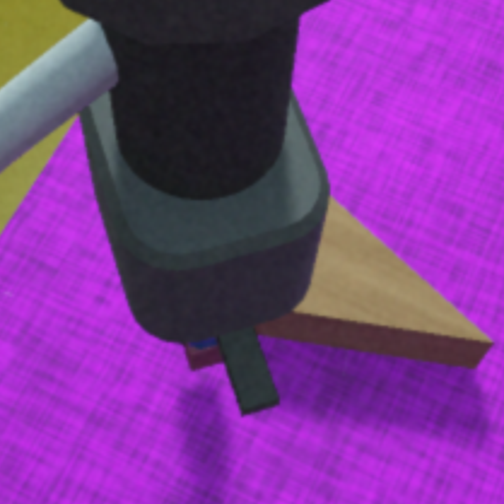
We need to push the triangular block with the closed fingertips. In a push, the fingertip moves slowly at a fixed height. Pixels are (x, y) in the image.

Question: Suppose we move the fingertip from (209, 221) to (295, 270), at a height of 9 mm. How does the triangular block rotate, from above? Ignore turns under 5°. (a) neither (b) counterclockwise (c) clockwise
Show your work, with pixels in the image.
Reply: In the image, it goes mostly right.
The center of mass is at (343, 288). Projected to the push's height, it's at (342, 294).
The push's line passes through the center of mass.
Pushing right, through the center of mass, slides it with almost no turn.
Answer: a
